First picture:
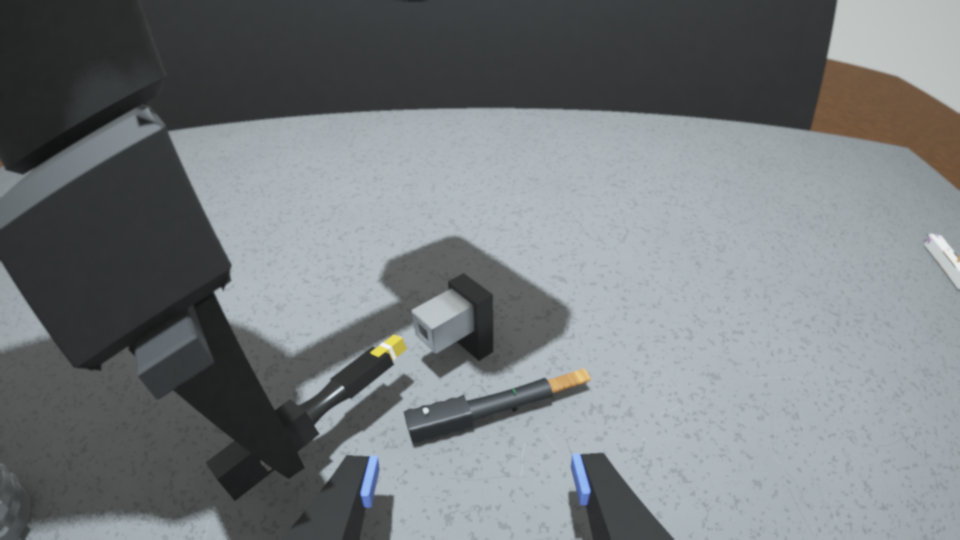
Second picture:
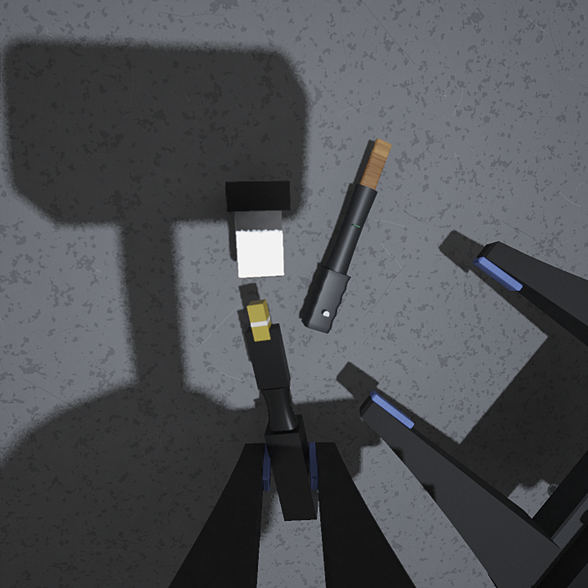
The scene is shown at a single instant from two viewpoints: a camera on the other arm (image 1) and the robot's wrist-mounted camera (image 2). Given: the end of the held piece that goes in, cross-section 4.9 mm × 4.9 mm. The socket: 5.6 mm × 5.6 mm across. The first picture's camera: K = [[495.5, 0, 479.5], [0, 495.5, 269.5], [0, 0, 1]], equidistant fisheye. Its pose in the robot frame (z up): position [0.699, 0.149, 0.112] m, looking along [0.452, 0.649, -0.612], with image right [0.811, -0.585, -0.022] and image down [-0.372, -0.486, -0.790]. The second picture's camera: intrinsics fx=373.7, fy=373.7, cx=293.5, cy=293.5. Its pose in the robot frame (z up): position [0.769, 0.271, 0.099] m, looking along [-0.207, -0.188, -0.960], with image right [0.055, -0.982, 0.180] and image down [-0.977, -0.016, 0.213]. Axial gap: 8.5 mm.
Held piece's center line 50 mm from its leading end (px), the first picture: (285, 430)
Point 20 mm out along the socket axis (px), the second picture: (262, 338)
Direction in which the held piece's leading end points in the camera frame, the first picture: [0.64, -0.49, 0.59]
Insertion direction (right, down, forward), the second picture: [-0.02, -0.97, -0.22]
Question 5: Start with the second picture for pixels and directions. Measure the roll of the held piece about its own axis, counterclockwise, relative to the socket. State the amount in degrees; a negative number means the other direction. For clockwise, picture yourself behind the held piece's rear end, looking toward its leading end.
+18
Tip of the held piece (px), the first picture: (400, 341)
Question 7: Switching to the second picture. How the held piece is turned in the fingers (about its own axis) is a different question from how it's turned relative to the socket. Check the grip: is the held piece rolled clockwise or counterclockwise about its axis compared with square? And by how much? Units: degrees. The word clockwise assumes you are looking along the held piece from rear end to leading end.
Counterclockwise, 8 degrees
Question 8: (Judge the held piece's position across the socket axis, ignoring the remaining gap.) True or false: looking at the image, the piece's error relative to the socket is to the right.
False
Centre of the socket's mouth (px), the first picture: (422, 332)
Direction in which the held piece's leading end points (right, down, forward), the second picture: [-0.18, -0.95, -0.26]
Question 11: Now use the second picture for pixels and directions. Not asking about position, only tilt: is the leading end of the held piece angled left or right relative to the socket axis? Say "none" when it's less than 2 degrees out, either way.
Left
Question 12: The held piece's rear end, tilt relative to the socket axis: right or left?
Right
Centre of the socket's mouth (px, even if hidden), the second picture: (259, 274)
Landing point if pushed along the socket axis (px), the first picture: (420, 330)
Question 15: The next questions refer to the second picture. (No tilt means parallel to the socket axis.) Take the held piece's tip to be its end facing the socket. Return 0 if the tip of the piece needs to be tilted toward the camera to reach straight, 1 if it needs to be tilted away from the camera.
1
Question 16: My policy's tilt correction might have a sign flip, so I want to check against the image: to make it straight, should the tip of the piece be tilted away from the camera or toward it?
The tip should be tilted away from the camera.
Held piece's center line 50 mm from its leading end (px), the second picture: (287, 444)
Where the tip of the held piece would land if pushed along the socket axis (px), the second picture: (255, 274)
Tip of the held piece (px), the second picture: (256, 302)
